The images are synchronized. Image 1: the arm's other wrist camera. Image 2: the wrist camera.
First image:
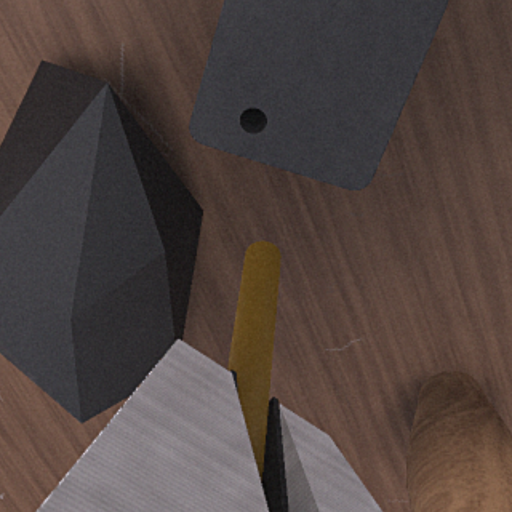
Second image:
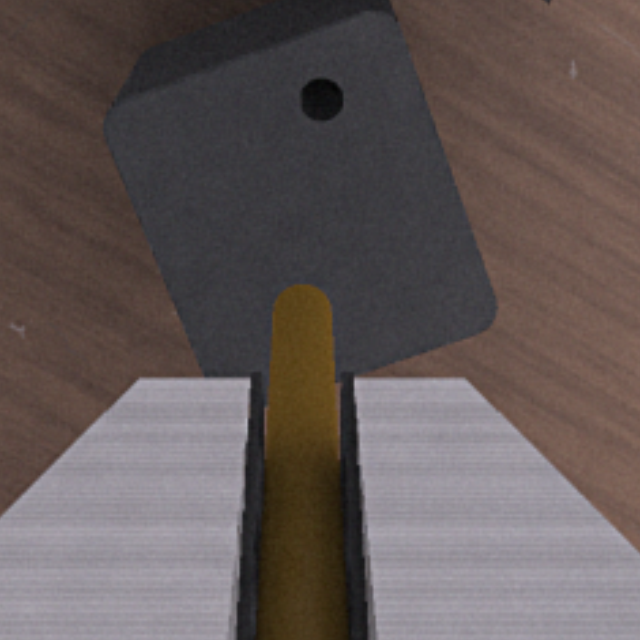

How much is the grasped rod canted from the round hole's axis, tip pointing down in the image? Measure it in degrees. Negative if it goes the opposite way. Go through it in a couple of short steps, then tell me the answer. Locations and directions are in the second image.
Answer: Tip at [302, 309]
30 mm back along its center line: [302, 474]
If it were straight, that would be at [302, 474]
The difference has a component of 0.0 px up in the image
At about 14.32 px/mm, that's 0.0 / 14.32 = 0.0 mm
Its tail end leans asin(0.0 / 30) = 0° that way
Final answer: 0
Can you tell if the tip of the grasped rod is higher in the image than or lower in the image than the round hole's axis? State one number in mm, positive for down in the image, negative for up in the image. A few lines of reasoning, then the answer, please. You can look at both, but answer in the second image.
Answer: Tip at [302, 309], round hole at [321, 99]
Gap along the axis ≈ 55.3 mm
Pushed straight in, it lands at [302, 147]
Its miss has a component of 47.8 px down in the image
Scale that way ≈ 8.17 px/mm
Offset = 47.8 / 8.17 = 5.9 mm
Final answer: 5.9
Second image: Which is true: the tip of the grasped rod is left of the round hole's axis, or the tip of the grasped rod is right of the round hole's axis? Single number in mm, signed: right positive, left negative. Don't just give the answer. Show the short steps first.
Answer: Tip at [302, 309], round hole at [321, 99]
Gap along the axis ≈ 55.3 mm
Pushed straight in, it lands at [302, 147]
Its miss has a component of 19.2 px left
Scale that way ≈ 8.34 px/mm
Offset = 19.2 / 8.34 = 2.3 mm
Final answer: -2.3
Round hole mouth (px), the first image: [253, 120]
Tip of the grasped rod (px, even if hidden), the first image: [263, 254]
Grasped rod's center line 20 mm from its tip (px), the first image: [252, 342]
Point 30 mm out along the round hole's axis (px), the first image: [240, 190]
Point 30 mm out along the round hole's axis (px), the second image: [325, 163]
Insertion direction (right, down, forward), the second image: [0.00, -0.27, 0.96]
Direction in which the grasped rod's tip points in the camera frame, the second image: [0.00, -0.27, 0.96]
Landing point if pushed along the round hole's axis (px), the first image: [281, 105]
